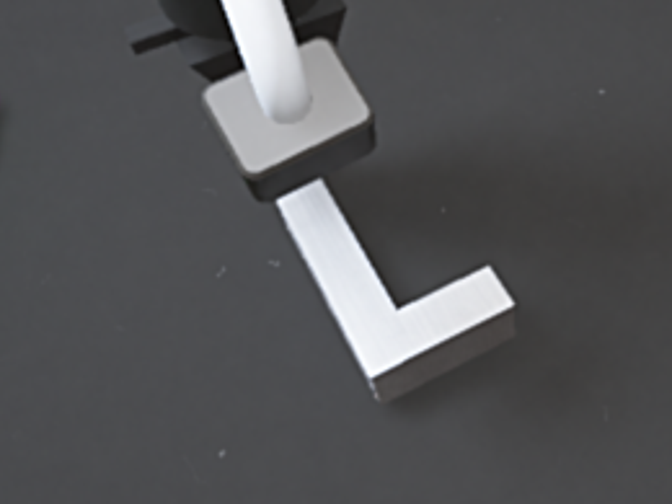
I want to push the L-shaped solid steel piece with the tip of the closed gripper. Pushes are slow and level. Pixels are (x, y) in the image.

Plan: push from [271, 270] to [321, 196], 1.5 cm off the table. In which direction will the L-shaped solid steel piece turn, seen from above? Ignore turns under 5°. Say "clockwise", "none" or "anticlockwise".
clockwise
